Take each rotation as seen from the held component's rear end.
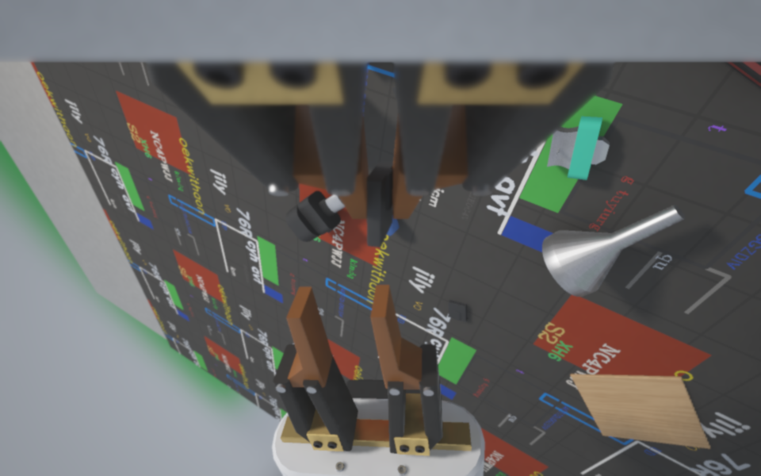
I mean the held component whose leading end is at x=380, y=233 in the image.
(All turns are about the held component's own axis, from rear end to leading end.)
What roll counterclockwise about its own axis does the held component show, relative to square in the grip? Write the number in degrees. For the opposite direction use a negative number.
-13.0
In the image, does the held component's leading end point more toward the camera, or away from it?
Away
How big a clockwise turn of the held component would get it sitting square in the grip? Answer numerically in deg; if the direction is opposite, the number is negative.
-13.0
